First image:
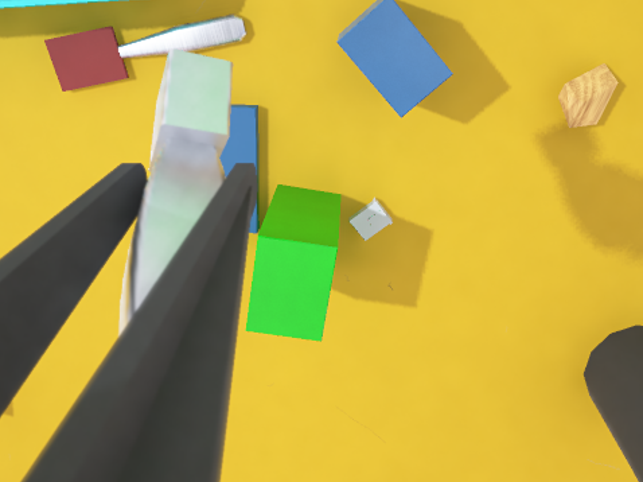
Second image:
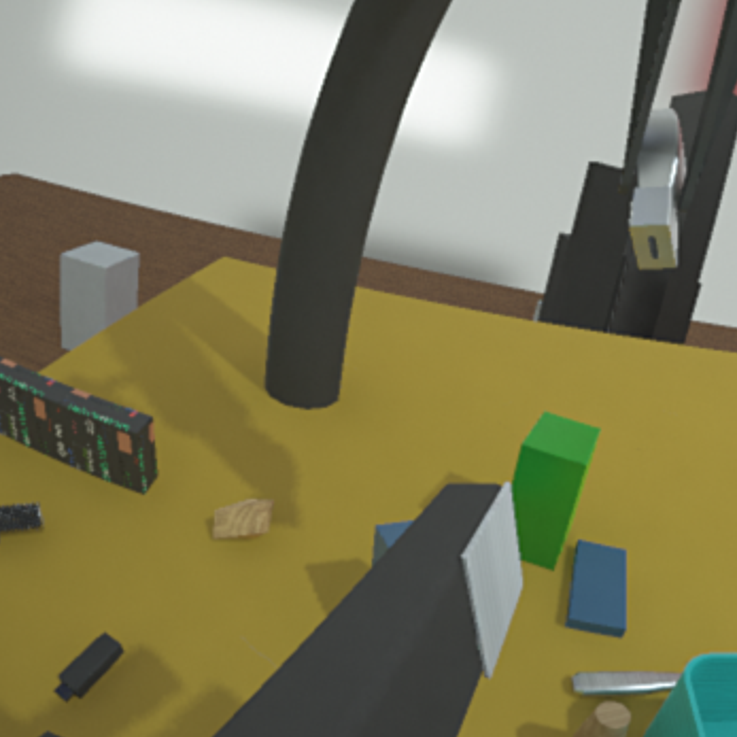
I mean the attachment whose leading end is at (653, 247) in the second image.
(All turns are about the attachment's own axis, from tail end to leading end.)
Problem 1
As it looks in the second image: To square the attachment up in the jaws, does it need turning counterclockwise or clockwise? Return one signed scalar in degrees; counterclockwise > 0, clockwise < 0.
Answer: -25

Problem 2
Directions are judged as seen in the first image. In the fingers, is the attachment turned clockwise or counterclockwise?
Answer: Clockwise

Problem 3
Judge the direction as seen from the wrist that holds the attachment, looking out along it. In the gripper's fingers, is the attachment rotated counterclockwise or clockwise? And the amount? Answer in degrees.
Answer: 25° clockwise

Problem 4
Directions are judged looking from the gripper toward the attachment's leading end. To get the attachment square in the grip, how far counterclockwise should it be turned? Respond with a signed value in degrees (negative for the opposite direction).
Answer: 25
